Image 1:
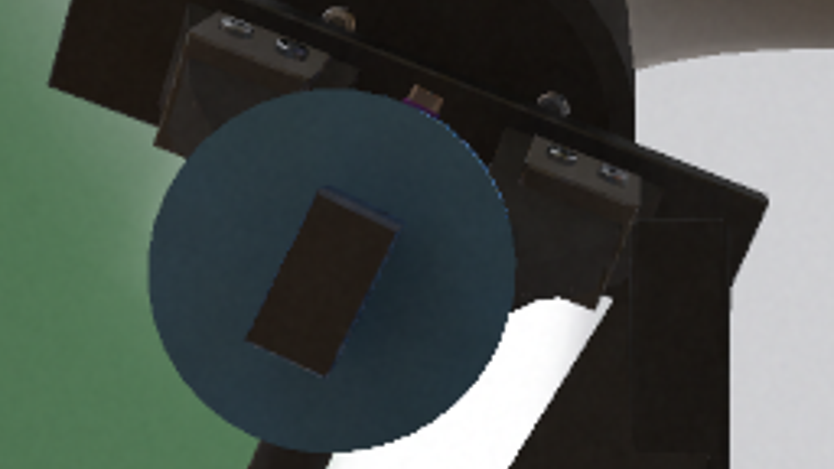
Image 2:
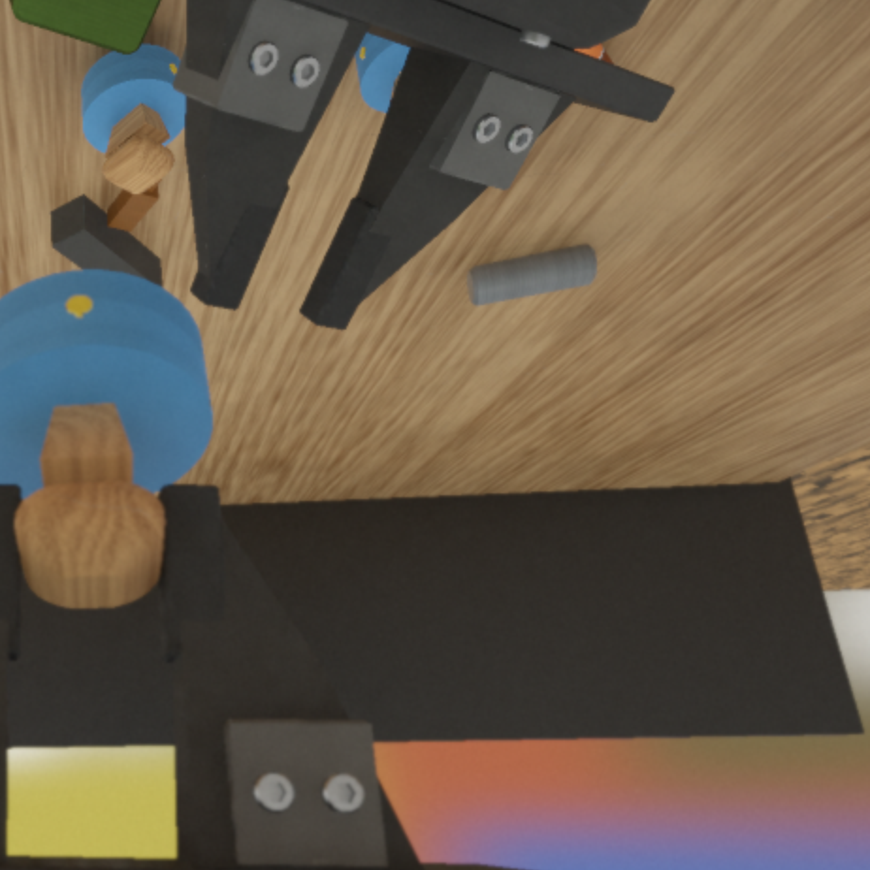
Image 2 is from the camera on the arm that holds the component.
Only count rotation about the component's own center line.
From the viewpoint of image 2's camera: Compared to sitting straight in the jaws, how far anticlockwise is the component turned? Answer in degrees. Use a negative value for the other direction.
+5

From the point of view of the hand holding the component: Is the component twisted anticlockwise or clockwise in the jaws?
anticlockwise

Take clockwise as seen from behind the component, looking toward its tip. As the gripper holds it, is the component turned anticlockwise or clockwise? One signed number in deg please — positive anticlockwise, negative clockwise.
+5

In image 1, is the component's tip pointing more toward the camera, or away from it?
toward
